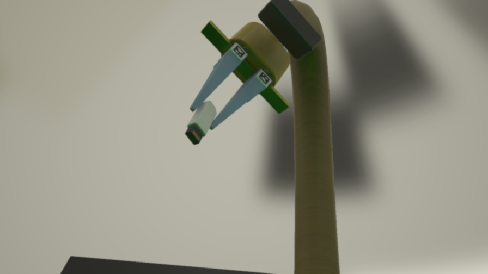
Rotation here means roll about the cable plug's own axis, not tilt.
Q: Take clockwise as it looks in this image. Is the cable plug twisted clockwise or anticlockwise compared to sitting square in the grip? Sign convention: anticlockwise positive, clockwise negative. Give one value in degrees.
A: -17.6
